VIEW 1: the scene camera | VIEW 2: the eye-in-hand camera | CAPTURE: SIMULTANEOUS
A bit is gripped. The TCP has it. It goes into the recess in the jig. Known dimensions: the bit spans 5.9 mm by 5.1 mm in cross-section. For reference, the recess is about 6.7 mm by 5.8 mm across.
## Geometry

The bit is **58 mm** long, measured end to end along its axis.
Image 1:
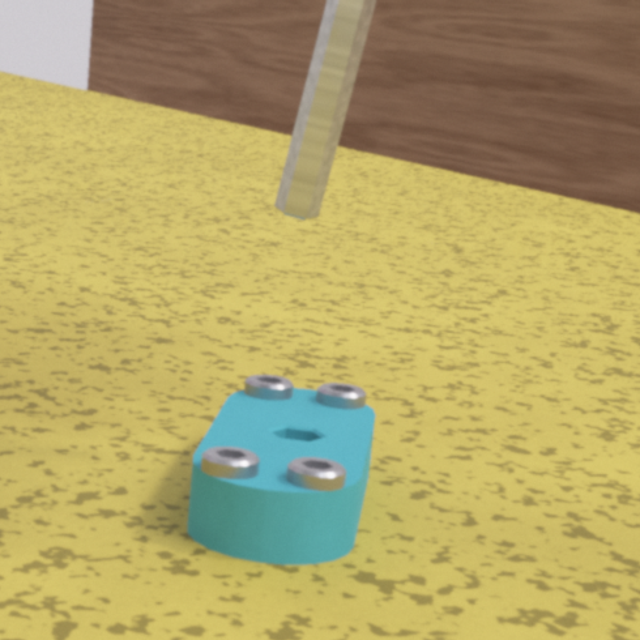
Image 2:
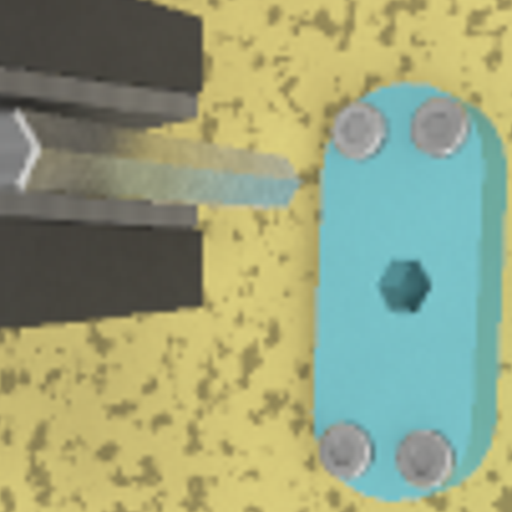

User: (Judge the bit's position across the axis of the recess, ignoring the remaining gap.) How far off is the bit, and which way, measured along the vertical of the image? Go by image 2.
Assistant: 8.7 mm toward the top
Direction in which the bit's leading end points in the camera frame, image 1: [-0.21, 0.92, 0.32]
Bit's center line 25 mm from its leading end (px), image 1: [345, 22]
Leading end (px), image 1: [295, 213]
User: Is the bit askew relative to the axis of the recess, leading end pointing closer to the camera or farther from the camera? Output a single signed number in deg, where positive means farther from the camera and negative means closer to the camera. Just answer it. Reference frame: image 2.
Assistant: 9.9
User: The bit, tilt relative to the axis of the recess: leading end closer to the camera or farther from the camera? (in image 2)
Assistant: Farther
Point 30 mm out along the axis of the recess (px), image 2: [287, 274]
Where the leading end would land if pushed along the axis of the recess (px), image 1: [276, 411]
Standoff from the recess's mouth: 26.5 mm
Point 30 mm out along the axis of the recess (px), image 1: [320, 198]
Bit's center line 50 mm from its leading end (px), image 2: [51, 157]
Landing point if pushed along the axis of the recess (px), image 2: [376, 205]
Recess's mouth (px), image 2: [402, 285]
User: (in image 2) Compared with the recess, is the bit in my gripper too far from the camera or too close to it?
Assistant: It's too far from the camera.
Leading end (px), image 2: [274, 183]
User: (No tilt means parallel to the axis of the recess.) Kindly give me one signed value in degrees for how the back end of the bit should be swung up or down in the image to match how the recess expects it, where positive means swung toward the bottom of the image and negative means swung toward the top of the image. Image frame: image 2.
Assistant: -2.4°
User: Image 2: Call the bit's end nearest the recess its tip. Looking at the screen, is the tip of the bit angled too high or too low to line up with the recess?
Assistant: Too high
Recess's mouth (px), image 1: [297, 432]
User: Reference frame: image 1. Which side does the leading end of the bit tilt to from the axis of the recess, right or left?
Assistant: Left
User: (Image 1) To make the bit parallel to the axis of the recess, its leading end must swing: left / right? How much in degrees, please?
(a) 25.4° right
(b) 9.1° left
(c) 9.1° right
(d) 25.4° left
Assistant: c
